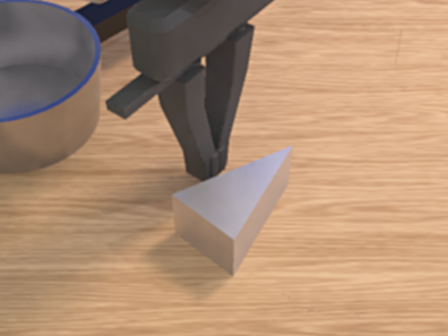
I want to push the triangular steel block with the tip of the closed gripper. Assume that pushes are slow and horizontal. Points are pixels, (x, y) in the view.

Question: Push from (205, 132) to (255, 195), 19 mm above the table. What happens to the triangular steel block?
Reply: It slides, and turns clockwise by about 35° (seen from above).
